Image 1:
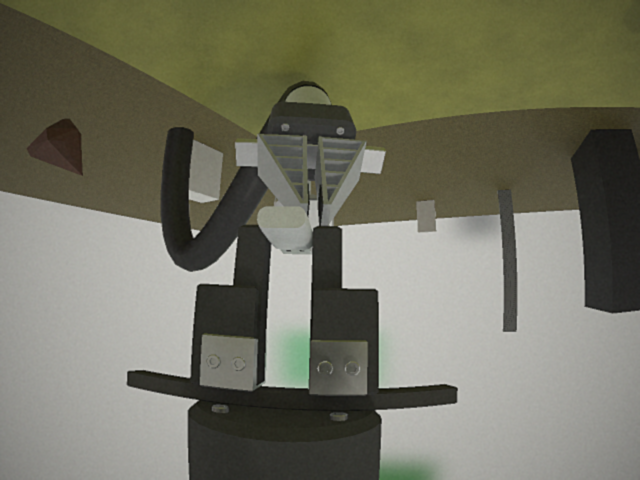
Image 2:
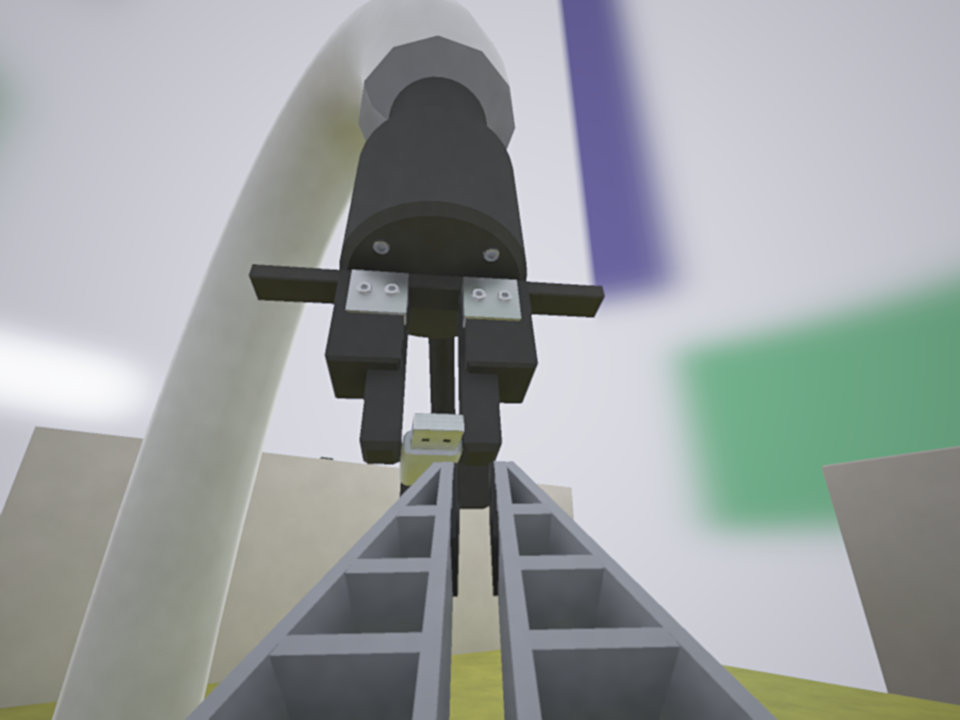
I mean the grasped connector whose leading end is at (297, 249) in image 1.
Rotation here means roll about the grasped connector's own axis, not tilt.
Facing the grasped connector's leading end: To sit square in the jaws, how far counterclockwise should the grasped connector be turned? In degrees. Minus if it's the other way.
-1
